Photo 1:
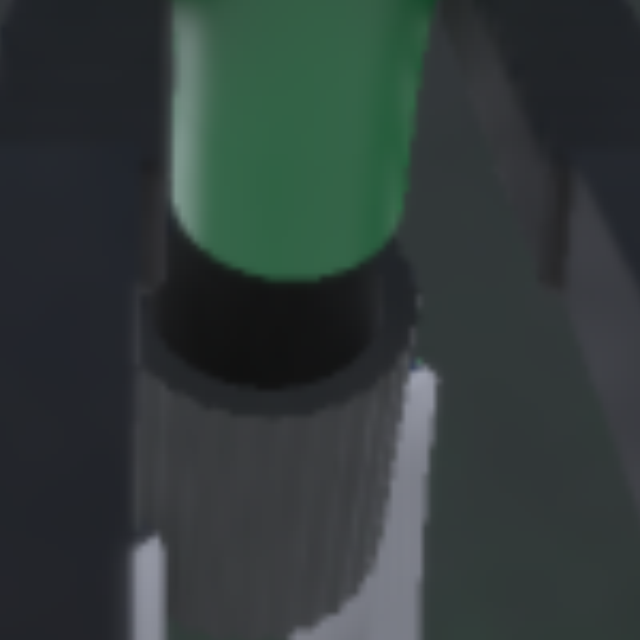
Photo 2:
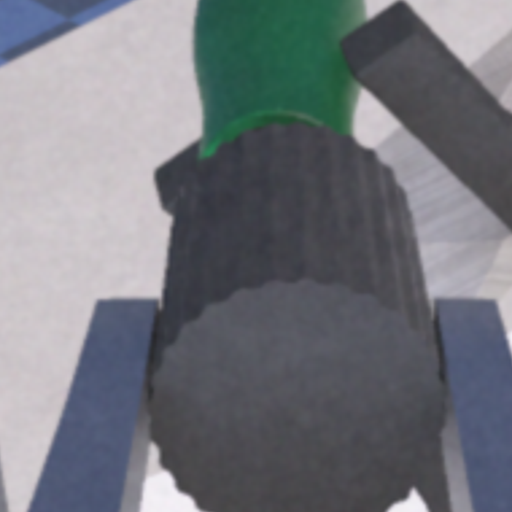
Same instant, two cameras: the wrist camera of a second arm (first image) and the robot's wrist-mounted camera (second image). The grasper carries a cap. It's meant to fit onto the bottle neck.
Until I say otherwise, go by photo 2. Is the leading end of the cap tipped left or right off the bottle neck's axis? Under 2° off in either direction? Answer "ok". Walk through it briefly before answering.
Leading end at [292, 234]
20 mm back along its center line: [295, 347]
If it were straight, that would be at [291, 348]
The difference has a component of 4.1 px right
At about 11.9 px/mm, that's 4.1 / 11.9 = 0.3 mm
Its rear end leans asin(0.3 / 20) = 1° that way, so its leading end points left
So: ok
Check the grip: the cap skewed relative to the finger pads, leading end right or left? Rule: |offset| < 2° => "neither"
neither
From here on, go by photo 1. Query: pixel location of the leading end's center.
[264, 292]
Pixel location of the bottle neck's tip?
[287, 192]
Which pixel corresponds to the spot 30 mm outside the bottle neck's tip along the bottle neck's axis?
[270, 437]
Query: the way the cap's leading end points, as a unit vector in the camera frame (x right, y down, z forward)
[0.05, -0.74, -0.67]
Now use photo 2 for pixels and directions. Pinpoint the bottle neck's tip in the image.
[276, 186]
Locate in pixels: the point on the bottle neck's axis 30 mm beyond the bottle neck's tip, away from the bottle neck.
[272, 347]
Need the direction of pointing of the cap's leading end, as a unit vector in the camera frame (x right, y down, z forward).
[-0.02, -0.28, 0.96]
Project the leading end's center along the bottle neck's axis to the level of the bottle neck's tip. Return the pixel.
[292, 186]
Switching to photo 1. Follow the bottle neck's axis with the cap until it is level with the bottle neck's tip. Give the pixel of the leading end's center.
[270, 202]
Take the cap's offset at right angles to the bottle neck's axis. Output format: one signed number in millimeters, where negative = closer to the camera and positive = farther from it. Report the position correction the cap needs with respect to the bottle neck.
1.1
